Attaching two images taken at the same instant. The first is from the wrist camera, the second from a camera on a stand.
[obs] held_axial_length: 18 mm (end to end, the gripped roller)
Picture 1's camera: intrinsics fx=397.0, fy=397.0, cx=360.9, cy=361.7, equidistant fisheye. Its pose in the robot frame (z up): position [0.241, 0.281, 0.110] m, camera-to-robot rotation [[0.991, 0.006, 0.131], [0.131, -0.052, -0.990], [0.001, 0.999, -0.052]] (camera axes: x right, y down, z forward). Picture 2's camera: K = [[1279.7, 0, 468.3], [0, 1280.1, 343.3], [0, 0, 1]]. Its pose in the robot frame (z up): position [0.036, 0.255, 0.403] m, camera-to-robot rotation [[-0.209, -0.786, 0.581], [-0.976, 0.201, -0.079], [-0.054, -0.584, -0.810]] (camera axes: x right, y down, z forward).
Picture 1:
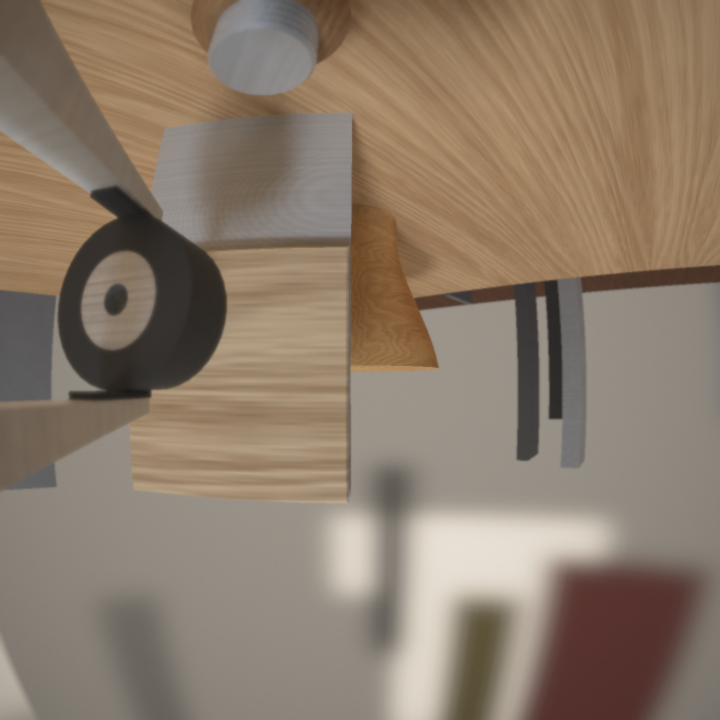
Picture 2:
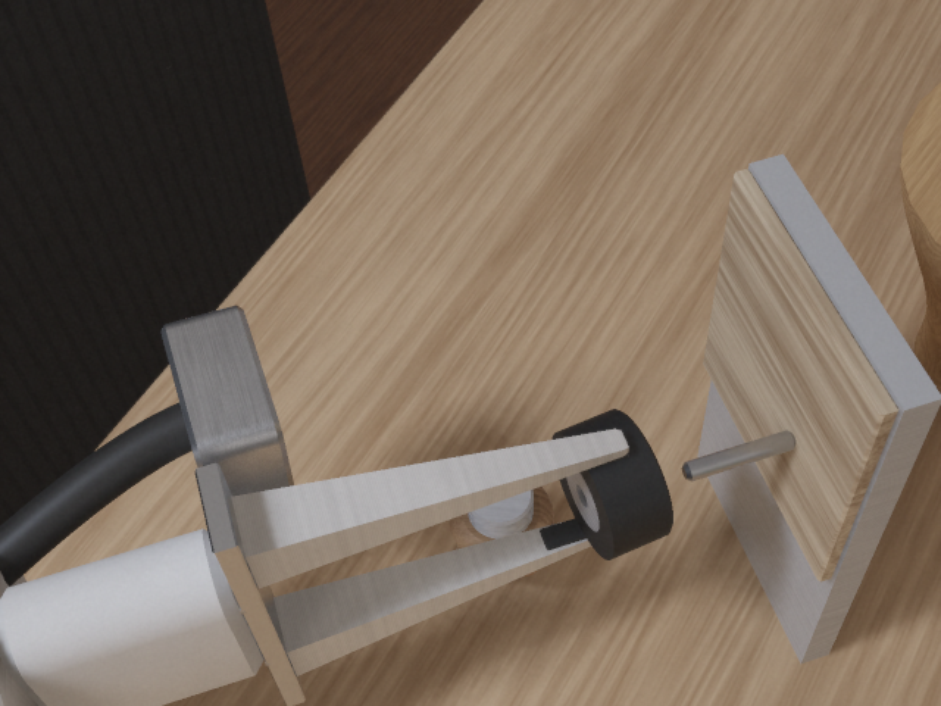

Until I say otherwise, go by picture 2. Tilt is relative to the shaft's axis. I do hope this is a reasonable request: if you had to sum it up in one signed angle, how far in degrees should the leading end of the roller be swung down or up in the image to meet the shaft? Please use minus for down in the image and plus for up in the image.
-5°
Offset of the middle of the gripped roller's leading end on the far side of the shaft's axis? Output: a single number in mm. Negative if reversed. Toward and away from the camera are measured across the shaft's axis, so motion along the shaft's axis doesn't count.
8.0
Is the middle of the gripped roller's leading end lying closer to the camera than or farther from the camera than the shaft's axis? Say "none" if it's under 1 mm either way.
farther
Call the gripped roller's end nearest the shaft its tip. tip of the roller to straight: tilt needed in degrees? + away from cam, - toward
-3°
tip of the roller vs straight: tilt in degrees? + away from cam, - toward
+3°
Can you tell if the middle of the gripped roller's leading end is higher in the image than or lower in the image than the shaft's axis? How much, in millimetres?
higher, 3.9 mm
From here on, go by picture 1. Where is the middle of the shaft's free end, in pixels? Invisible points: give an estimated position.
(152, 339)
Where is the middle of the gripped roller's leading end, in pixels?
(160, 313)
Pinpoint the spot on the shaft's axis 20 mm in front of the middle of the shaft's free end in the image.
(113, 329)
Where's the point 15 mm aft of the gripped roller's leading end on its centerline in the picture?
(124, 302)
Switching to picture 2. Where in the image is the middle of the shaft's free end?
(684, 472)
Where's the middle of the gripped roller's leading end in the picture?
(641, 471)
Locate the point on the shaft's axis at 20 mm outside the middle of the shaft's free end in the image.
(615, 494)
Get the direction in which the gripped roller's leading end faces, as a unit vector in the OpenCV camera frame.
[0.91, -0.35, 0.20]
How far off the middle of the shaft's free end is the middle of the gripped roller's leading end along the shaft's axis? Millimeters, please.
9.3 mm
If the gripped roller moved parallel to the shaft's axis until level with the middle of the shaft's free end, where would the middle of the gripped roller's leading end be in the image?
(672, 461)
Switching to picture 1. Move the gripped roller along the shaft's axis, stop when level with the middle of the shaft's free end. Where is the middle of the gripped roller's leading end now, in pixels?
(175, 319)
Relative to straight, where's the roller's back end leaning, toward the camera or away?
It's leaning away from the camera.
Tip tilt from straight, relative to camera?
6° toward the camera.
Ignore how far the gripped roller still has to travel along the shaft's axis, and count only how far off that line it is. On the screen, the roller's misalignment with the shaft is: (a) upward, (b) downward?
(a) upward
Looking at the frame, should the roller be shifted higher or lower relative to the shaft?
Lower
